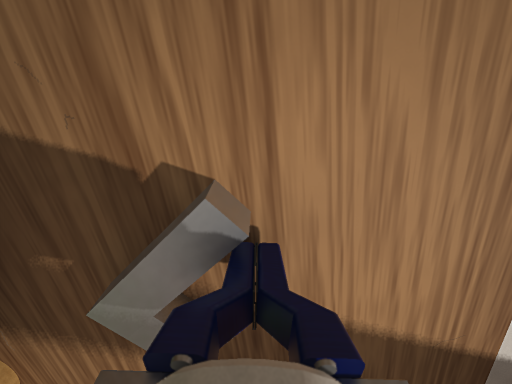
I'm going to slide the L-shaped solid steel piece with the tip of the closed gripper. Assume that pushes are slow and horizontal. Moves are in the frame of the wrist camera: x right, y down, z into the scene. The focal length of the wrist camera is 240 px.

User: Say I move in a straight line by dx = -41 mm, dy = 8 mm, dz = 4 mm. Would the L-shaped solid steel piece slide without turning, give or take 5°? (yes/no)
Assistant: no
